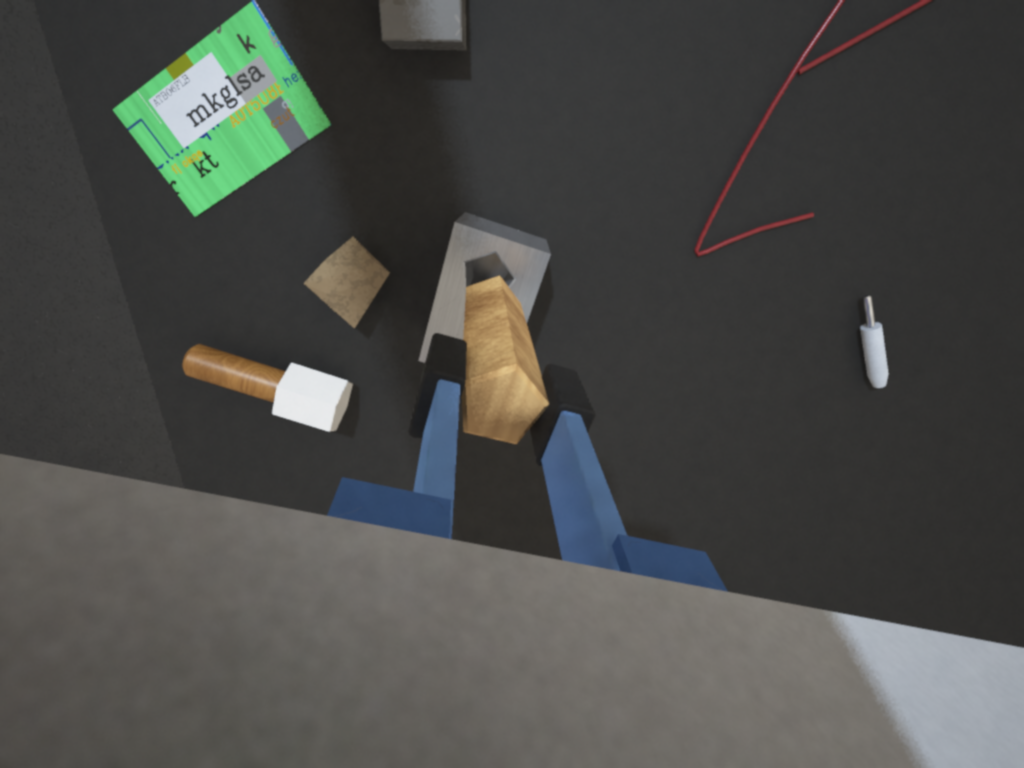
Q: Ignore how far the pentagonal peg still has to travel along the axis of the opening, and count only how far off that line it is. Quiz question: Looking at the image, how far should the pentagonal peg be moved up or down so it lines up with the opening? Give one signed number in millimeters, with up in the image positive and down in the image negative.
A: +3.3 mm
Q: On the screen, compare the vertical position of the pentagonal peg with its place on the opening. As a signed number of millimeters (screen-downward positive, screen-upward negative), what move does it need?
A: -3.3 mm
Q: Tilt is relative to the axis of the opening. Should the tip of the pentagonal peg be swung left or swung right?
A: It should be swung right.
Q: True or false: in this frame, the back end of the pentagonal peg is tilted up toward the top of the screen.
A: False
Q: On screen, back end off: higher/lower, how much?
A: Lower, 2°
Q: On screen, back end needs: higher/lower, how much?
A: Higher, 2°
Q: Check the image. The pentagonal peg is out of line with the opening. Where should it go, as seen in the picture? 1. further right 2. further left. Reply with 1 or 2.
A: 2
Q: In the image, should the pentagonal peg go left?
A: Yes
